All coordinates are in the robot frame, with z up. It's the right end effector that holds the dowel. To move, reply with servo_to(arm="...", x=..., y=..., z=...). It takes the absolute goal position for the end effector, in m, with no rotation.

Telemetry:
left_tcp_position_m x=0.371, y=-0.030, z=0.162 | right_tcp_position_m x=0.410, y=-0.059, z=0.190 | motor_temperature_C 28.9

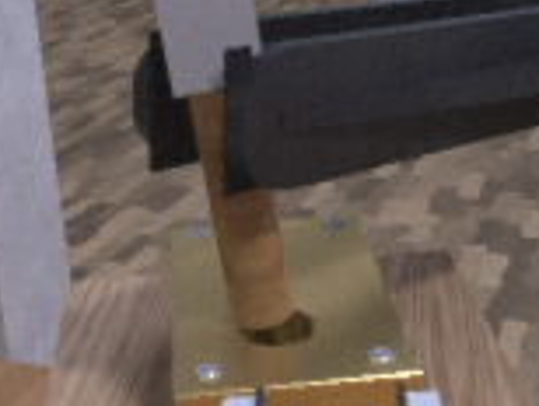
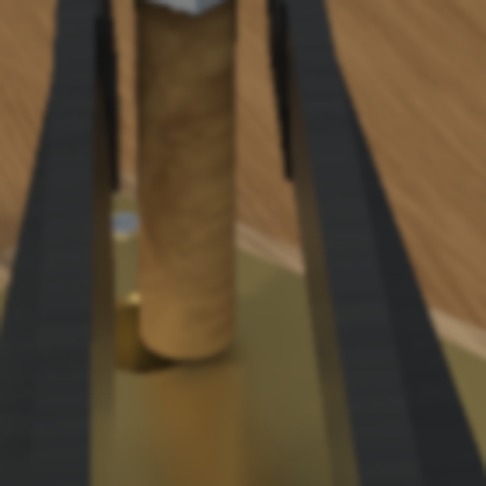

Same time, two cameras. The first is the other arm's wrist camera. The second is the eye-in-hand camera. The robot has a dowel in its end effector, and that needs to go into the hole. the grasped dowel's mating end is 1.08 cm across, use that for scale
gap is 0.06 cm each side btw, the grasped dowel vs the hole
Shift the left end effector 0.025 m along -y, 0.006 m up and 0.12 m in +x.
servo_to(arm="left", x=0.491, y=-0.055, z=0.168)
